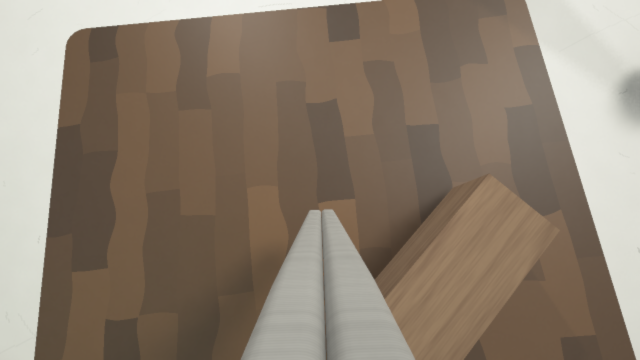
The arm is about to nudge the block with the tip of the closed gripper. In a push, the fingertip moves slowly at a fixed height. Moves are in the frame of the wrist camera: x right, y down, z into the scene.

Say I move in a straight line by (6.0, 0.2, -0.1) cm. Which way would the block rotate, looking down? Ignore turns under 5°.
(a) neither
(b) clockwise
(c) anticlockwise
b

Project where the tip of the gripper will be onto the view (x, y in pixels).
(465, 227)
